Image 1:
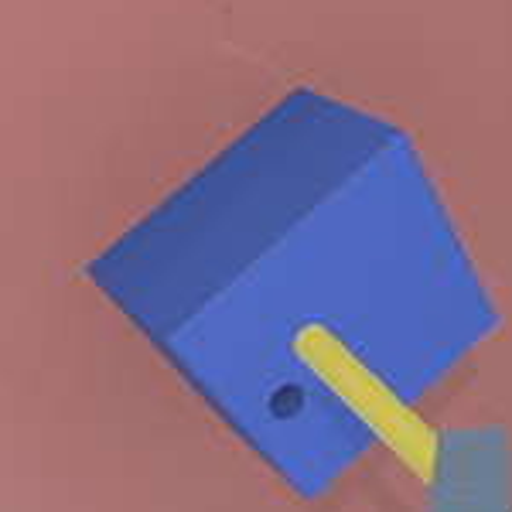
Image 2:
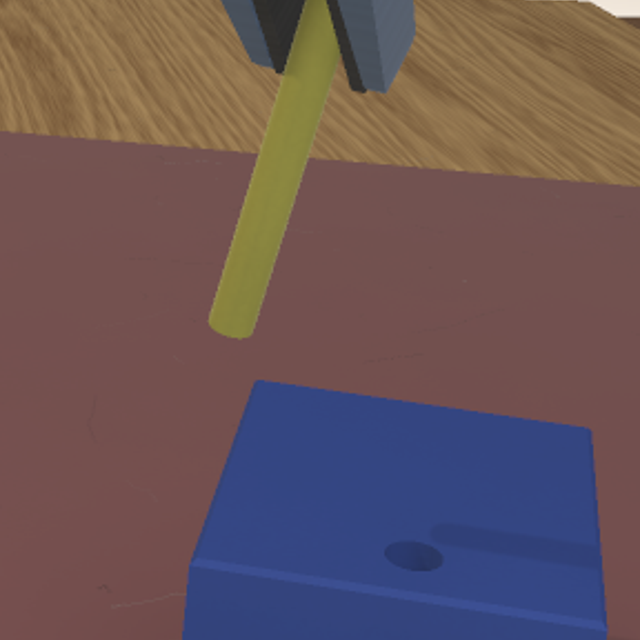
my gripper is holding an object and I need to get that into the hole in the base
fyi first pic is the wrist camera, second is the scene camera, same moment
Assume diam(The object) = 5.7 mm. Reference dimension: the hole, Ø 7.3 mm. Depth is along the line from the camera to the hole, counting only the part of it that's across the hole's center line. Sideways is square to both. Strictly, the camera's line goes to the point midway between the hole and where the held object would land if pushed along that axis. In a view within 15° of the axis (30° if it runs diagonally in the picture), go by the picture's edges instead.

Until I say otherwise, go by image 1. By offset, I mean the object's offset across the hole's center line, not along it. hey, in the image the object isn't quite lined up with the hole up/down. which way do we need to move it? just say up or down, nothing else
down
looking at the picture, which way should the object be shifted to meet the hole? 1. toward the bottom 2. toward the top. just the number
1
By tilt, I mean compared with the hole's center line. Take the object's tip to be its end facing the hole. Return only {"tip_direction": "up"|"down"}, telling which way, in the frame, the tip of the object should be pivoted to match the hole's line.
{"tip_direction": "down"}
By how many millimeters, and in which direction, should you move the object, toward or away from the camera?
24.5 mm away from the camera
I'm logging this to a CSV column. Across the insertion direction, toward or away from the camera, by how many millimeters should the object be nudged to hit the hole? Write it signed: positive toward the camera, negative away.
-24.5
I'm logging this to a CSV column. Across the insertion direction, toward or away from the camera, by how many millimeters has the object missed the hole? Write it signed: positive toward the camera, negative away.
24.5
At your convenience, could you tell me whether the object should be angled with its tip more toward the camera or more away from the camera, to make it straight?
Away
